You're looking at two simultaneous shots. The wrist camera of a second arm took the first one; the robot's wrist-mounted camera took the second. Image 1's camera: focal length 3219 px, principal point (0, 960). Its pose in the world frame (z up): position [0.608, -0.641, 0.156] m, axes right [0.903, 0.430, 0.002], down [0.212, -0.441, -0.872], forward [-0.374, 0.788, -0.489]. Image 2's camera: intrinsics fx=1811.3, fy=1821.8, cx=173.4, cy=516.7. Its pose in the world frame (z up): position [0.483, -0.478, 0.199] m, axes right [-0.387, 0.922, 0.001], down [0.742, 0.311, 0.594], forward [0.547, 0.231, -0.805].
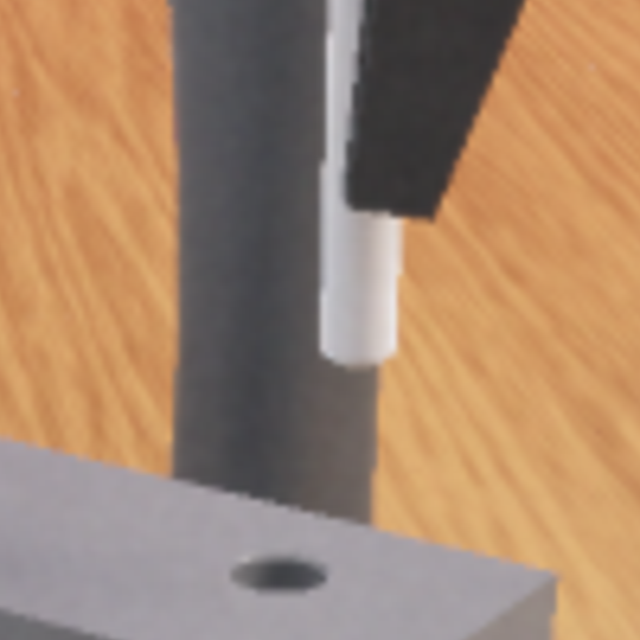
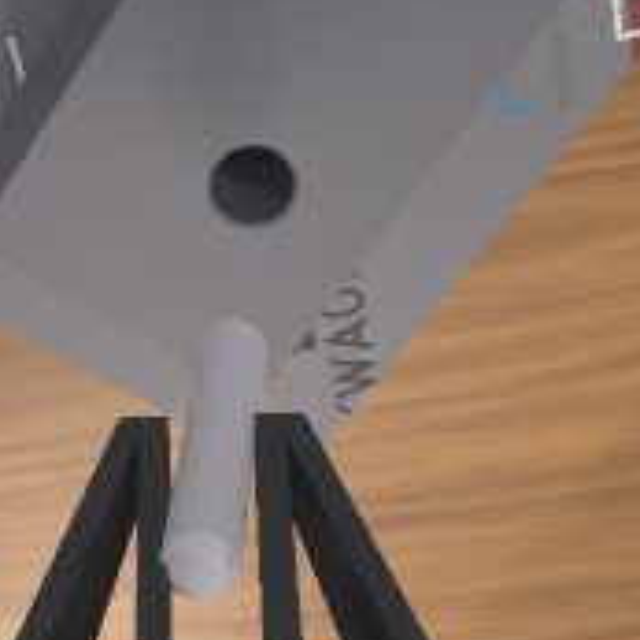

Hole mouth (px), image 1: (277, 572)
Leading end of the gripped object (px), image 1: (357, 356)
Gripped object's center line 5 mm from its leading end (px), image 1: (359, 283)
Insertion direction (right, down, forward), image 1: [0.00, 0.87, 0.49]
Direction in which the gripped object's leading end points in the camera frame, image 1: [0.03, 0.82, 0.58]
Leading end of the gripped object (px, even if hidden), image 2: (234, 345)
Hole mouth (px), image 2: (252, 187)
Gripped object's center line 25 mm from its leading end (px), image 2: (202, 550)
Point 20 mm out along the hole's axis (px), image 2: (263, 320)
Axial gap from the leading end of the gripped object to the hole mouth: 15.9 mm
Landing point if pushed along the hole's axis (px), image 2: (228, 238)
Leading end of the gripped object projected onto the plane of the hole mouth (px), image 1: (344, 583)

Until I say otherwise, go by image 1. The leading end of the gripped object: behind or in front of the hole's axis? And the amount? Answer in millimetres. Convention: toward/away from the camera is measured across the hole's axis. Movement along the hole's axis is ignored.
In front, 1.5 mm

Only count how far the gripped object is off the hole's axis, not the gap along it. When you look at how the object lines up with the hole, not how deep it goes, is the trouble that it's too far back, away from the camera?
No

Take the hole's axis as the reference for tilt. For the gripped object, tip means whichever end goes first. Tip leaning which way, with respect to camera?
Away from the camera.

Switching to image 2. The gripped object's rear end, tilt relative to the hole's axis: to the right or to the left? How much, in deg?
Left, 6°

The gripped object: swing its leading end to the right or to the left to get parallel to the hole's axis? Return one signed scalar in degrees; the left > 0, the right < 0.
6
